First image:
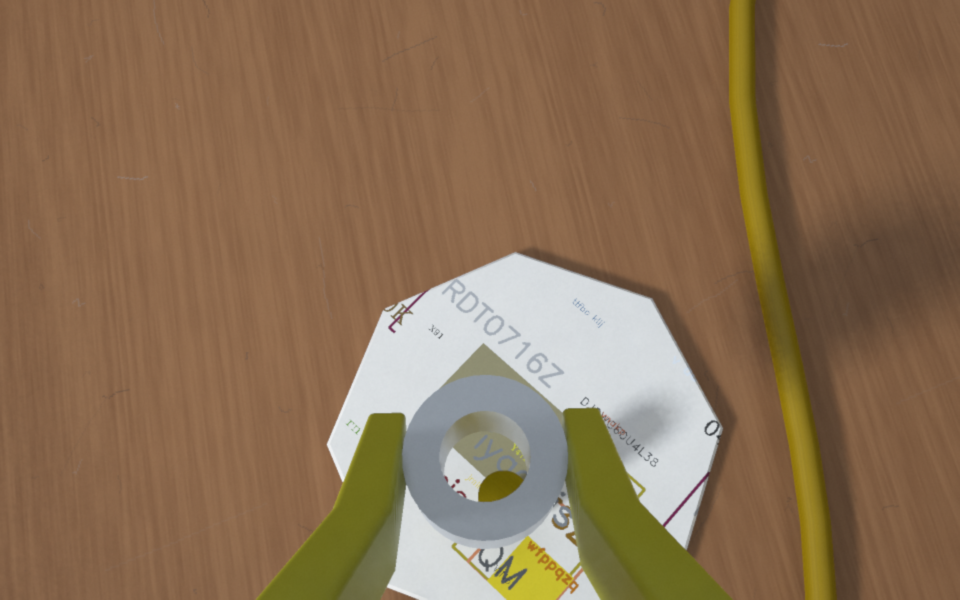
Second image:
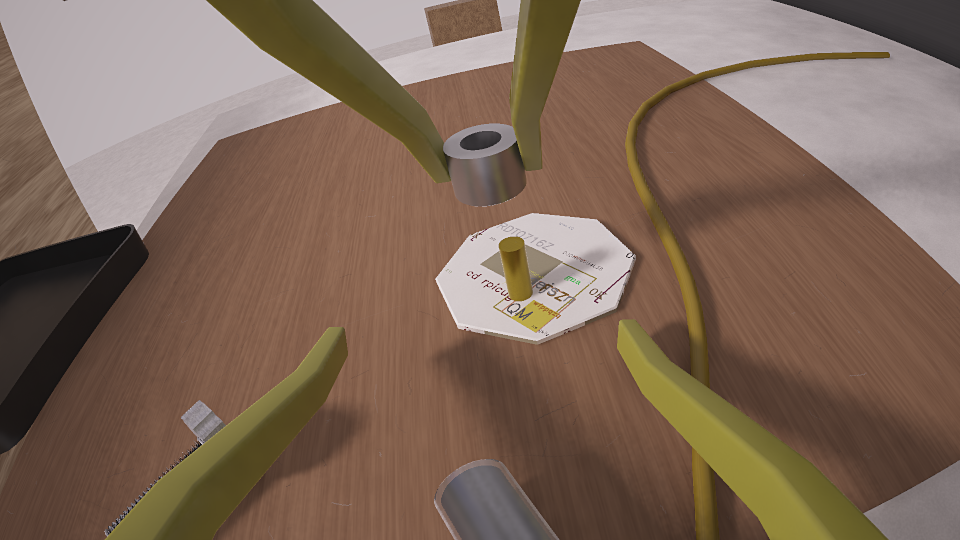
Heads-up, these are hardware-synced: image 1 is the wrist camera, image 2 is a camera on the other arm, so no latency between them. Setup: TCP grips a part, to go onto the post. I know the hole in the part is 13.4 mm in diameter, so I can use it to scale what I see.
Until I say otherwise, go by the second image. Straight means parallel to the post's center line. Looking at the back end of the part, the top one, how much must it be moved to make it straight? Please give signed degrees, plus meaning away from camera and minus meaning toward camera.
+2°
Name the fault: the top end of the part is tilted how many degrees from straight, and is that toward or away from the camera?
2 degrees toward the camera
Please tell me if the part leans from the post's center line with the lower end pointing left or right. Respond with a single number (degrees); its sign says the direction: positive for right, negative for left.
0
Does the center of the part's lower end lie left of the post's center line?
yes
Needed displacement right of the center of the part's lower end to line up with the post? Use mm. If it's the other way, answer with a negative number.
+3.1
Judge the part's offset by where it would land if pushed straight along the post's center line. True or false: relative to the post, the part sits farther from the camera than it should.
True
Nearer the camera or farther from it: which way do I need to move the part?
Nearer the camera.
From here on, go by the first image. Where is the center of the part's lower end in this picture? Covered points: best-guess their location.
(485, 472)
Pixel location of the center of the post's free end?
(503, 495)
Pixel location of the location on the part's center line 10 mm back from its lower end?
(485, 463)
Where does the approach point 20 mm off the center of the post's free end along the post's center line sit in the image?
(505, 477)
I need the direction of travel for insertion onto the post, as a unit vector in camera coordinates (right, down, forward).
[0.01, 0.33, 0.94]
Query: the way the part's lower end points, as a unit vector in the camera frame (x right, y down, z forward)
[0.01, 0.29, 0.96]
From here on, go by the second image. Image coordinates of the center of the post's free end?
(511, 243)
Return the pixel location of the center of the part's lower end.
(490, 186)
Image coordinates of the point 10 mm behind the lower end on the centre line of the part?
(484, 160)
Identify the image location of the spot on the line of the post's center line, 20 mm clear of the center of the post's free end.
(502, 195)
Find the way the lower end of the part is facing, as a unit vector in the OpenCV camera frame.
[0.19, 0.76, 0.62]
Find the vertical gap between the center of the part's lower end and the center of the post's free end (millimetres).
23.9
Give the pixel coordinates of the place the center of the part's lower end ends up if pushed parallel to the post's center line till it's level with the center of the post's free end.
(502, 244)
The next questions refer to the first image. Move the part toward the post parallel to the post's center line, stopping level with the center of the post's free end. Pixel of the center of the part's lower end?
(486, 495)
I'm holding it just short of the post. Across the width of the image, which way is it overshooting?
To the left.
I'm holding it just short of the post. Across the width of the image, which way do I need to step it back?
To the right.
